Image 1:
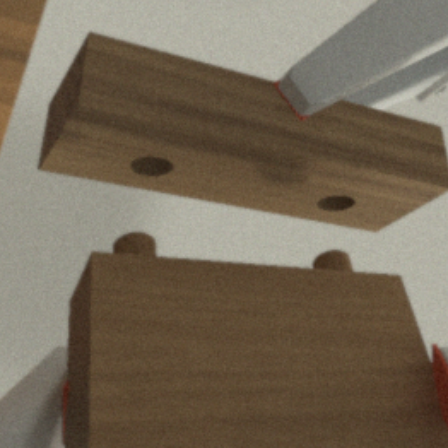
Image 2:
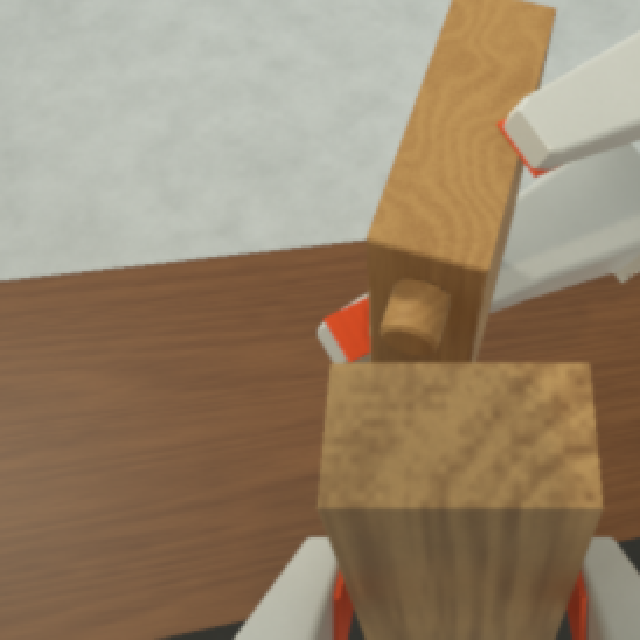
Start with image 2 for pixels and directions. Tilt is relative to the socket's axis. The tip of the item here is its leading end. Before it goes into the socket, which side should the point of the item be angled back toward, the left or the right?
It should be angled back toward the right.

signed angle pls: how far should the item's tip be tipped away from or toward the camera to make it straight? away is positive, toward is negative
-2°

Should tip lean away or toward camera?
toward

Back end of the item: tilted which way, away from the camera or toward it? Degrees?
Toward the camera, 2°

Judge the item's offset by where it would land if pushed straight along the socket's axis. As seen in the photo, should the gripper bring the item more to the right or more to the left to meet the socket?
It should bring it more to the right.

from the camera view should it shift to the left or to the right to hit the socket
to the right
